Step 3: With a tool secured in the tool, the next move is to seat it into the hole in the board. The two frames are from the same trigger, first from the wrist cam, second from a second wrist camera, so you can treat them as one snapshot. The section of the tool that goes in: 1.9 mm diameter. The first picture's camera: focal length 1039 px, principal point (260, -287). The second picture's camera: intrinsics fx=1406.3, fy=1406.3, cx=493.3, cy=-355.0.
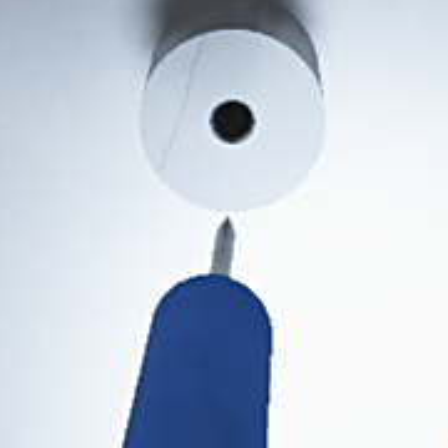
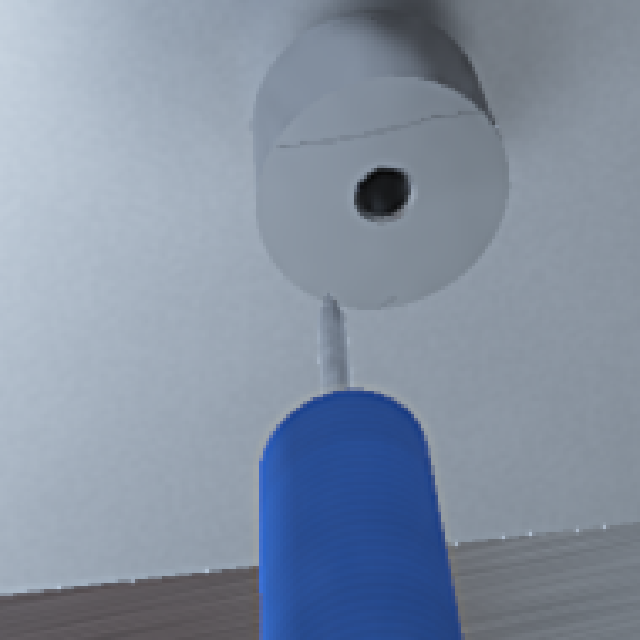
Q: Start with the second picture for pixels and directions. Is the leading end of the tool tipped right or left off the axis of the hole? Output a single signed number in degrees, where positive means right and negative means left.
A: 1
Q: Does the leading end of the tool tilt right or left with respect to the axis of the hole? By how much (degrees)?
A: right, 1°
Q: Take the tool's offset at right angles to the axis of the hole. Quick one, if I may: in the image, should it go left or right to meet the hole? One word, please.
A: right
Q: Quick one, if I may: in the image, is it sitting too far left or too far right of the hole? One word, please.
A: left
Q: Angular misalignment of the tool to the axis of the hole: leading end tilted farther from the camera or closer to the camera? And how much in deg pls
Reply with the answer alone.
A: farther, 3°
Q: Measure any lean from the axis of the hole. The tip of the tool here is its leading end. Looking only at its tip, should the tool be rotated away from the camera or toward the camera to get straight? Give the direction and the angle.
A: Toward the camera, 3°
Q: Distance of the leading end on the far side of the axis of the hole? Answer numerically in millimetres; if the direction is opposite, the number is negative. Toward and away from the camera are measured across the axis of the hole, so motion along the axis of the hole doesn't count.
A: 1.2
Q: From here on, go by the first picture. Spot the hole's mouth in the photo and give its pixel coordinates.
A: (232, 121)
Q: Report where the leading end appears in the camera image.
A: (228, 216)
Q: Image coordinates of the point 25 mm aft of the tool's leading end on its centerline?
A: (197, 430)
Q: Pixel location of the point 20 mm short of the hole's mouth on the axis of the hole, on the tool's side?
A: (225, 242)
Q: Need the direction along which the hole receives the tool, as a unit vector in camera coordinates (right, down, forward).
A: [0.00, -0.06, 1.00]
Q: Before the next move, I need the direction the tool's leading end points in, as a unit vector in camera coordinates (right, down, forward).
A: [0.05, -0.07, 1.00]
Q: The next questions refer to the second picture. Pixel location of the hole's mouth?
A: (384, 194)
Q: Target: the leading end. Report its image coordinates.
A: (328, 294)
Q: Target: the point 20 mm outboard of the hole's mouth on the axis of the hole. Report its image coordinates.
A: (427, 394)
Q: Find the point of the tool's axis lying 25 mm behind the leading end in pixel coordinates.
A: (358, 610)
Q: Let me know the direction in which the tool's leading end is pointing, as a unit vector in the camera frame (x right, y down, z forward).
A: [-0.17, -0.15, 0.97]
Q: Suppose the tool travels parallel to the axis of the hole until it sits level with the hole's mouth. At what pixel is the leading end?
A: (319, 225)
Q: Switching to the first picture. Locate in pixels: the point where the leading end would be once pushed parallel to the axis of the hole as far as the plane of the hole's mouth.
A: (230, 172)
